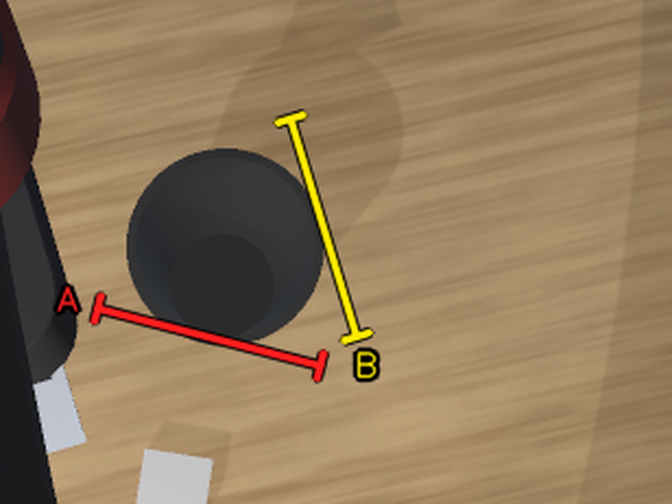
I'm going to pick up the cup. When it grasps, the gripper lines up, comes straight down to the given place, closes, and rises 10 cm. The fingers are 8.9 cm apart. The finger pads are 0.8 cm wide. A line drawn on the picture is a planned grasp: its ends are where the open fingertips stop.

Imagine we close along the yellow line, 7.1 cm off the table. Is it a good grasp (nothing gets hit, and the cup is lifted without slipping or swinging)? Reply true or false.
false
